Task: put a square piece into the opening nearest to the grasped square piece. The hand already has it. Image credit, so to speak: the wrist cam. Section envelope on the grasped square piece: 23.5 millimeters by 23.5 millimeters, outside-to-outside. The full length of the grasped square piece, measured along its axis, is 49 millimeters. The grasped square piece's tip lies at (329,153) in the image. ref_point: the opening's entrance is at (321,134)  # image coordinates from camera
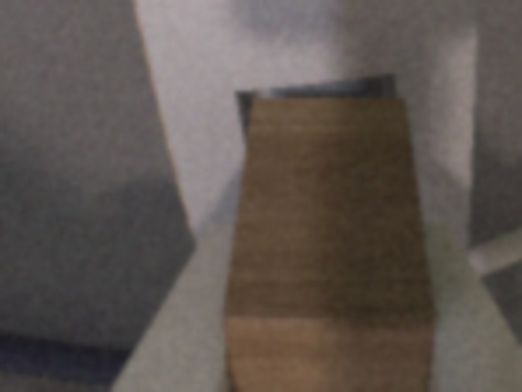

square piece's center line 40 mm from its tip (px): (329,330)
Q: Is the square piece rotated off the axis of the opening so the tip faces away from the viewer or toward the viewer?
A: away
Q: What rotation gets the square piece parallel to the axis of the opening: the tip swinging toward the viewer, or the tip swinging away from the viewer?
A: toward
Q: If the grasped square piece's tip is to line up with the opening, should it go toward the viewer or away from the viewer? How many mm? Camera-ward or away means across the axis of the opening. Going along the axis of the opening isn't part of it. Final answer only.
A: away, 1 mm
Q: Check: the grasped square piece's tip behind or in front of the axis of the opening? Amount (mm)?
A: in front, 1 mm
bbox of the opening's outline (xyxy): [234, 72, 399, 188]
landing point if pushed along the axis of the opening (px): (325,129)
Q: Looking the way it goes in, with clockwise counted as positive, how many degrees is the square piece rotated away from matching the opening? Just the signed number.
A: +4
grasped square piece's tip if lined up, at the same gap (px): (325,158)
